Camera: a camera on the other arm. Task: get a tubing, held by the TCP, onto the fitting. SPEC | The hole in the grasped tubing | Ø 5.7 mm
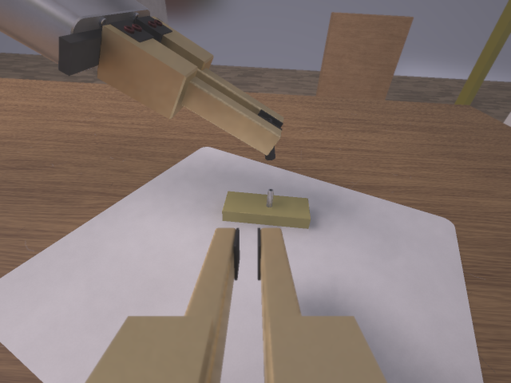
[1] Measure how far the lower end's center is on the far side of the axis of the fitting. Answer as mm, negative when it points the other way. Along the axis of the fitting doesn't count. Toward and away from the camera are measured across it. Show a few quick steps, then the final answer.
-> Lower end at (270, 158), fitting at (270, 190)
Gap along the axis ≈ 26.1 mm
Pushed straight on, it lands at (267, 186)
Its miss has a component of 3.6 px to the far side
Scale that way ≈ 0.73 px/mm
Offset = 3.6 / 0.73 = 4.9 mm
Answer: 4.9
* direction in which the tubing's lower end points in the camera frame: [0.13, 0.81, 0.57]
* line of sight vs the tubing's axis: 62 degrees
